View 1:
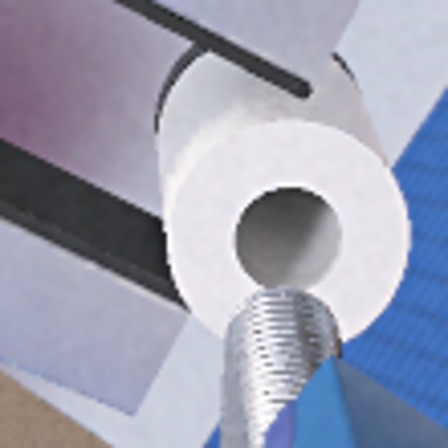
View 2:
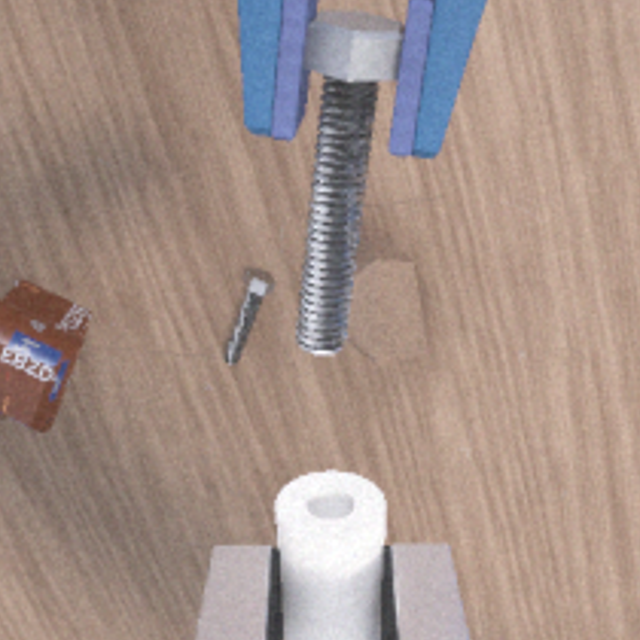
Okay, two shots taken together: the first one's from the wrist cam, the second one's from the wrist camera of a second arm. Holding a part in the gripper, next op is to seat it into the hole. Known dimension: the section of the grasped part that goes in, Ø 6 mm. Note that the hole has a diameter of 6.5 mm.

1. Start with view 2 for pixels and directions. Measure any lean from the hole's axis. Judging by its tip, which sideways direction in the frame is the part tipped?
Left
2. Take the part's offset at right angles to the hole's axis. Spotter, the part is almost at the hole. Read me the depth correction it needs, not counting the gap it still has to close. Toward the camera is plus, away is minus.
-2.9 mm
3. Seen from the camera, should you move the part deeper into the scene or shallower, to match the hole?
Deeper
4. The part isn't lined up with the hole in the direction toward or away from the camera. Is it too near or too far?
Too near
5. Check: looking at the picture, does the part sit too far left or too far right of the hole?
Too far left
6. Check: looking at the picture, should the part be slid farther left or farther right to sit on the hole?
Farther right
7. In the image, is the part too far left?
Yes
